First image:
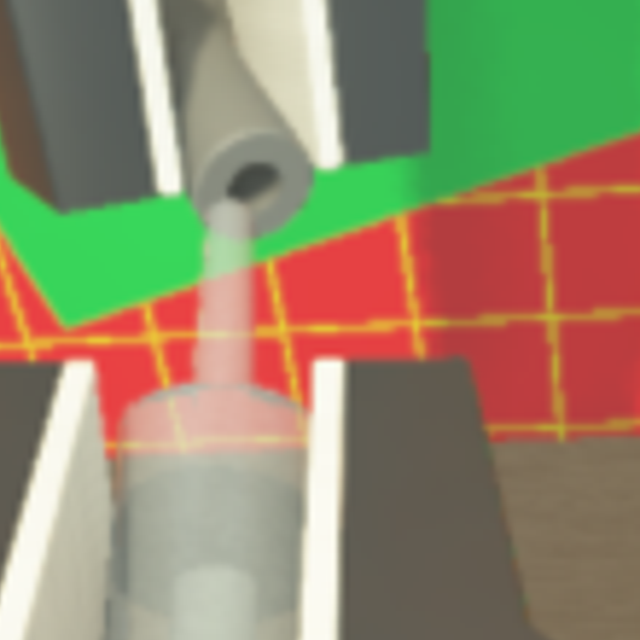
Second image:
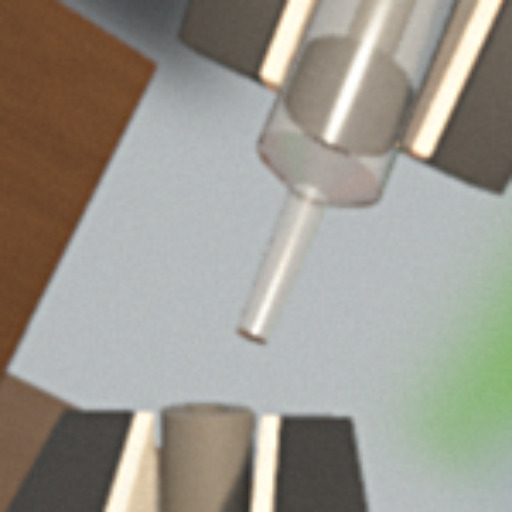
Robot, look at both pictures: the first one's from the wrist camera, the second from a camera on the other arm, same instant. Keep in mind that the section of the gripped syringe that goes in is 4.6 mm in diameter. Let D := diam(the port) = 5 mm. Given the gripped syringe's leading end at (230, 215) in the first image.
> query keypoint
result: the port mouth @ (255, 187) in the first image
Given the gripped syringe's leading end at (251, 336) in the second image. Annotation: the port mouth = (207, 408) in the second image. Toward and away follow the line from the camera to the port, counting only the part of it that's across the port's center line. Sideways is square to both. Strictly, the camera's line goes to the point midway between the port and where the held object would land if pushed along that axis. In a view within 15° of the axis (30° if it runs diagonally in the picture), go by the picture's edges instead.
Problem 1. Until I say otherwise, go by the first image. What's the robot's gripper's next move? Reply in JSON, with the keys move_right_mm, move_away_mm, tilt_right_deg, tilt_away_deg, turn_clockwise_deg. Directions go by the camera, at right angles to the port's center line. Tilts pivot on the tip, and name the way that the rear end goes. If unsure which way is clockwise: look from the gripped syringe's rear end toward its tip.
{"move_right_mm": 3.0, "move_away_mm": 5.5, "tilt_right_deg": 27, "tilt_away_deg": -9, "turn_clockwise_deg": 0}
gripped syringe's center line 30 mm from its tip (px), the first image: (216, 549)
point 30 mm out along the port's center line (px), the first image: (391, 396)
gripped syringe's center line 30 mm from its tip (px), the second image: (348, 98)
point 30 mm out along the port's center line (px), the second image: (207, 134)
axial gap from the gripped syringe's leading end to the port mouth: 8.6 mm
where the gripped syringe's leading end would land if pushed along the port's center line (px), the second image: (250, 414)
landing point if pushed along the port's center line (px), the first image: (196, 161)
